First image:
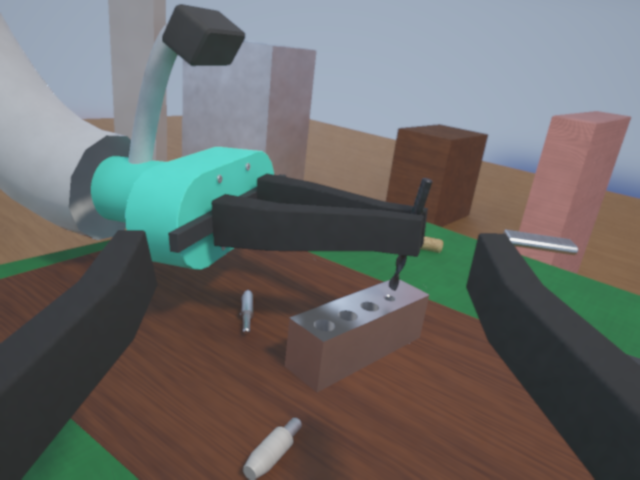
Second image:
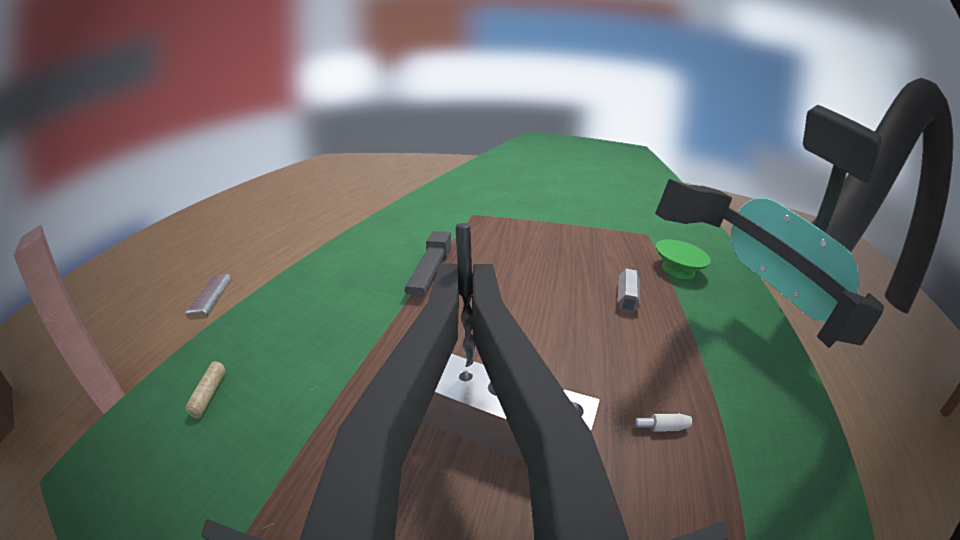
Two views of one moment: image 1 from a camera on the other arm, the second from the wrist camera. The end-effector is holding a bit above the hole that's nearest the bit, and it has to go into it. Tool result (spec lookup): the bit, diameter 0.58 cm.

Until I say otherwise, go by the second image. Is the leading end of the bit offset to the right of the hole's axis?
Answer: yes
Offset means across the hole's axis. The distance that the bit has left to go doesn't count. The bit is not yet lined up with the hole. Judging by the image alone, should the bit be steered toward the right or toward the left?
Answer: Toward the left
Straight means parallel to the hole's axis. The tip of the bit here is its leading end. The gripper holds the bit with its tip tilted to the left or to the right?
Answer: The tip is tilted to the right.
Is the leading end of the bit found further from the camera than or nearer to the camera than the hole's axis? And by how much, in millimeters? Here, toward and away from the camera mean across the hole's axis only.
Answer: further, 0.7 mm
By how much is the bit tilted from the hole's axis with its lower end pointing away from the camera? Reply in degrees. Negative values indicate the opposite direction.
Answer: -6.4
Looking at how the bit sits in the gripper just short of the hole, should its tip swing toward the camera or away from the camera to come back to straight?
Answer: Its tip should swing 6.4° away from the camera.
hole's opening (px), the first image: (389, 298)
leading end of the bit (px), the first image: (392, 288)
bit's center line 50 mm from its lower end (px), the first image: (418, 208)
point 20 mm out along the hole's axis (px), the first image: (395, 267)
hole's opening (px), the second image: (465, 375)
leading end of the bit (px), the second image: (469, 363)
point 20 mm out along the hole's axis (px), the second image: (464, 345)
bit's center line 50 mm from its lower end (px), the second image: (464, 264)
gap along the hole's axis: 7.5 mm
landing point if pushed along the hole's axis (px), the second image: (469, 374)
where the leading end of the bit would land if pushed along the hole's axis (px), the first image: (389, 300)
